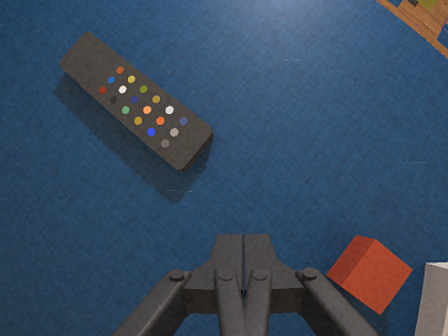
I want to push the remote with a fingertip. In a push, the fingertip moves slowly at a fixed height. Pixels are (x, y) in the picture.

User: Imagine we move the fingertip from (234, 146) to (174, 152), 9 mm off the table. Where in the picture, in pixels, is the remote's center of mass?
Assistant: (128, 95)

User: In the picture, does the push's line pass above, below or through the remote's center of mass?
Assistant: Below it

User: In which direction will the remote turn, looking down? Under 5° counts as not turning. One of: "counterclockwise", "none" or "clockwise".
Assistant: clockwise
